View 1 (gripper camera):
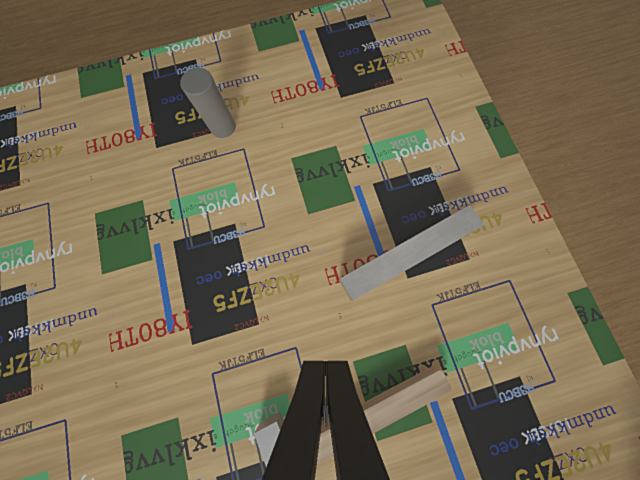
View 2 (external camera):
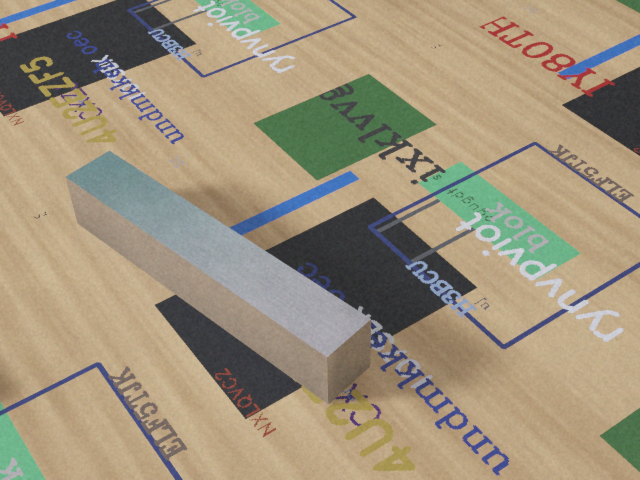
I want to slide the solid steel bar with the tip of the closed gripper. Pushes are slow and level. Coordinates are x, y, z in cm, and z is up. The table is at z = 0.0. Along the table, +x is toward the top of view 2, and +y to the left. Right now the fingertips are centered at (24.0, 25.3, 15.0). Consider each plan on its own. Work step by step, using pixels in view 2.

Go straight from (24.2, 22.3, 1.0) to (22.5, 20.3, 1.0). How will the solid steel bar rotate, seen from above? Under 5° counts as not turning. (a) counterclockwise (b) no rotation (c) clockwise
Center of mass: (209, 266)
Path: (60, 181) to (99, 206)
Looking along the push, its line passes 0.2 cm right of the center of mass.
That leaves almost no lever to turn it.
Answer: b

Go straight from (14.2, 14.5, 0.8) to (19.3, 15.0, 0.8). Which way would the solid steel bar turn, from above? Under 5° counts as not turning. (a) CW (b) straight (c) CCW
Center of mass: (209, 266)
Path: (218, 355) to (216, 260)
Looking along the push, its line passes 0.3 cm right of the center of mass.
The fingertip meets that side 48° from head-on, so it slides along it, and the force ends up right of the center of mass.
That turns it counterclockwise.
Answer: c
